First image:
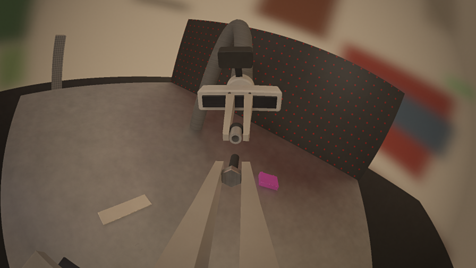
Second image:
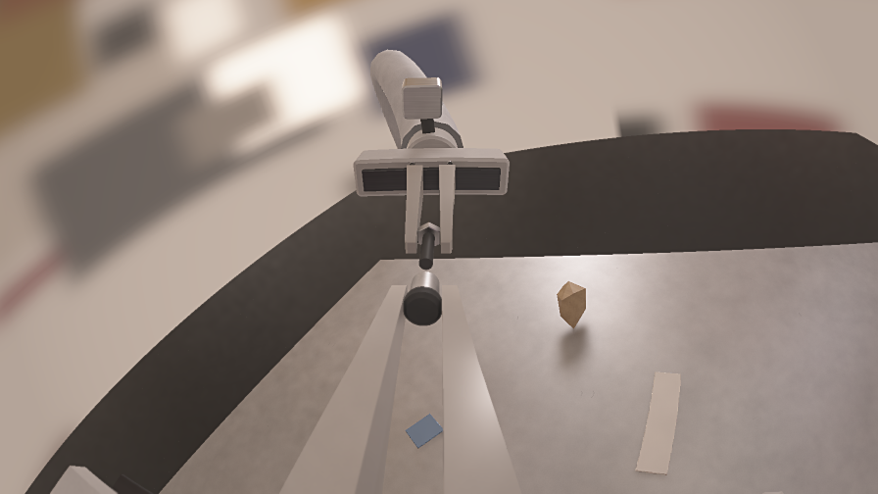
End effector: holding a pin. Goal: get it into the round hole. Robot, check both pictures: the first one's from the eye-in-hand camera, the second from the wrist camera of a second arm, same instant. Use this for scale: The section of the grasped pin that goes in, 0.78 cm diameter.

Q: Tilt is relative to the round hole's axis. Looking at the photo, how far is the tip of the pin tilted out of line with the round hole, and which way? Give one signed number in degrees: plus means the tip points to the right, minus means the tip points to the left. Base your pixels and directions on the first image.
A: 2°
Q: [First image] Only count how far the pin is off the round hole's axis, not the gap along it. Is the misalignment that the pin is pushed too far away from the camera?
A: Yes
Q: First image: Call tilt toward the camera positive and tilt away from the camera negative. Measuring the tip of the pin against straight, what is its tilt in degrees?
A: -11°
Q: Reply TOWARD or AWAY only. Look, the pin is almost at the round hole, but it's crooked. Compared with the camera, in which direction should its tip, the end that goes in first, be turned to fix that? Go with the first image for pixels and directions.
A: TOWARD
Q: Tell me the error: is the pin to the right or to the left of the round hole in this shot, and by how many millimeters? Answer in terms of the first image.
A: To the right, 2 millimeters
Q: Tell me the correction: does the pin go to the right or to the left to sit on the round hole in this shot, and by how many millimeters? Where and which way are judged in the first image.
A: To the left, 2 millimeters
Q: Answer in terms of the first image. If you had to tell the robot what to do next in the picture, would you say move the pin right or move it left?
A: I'd say move it left.
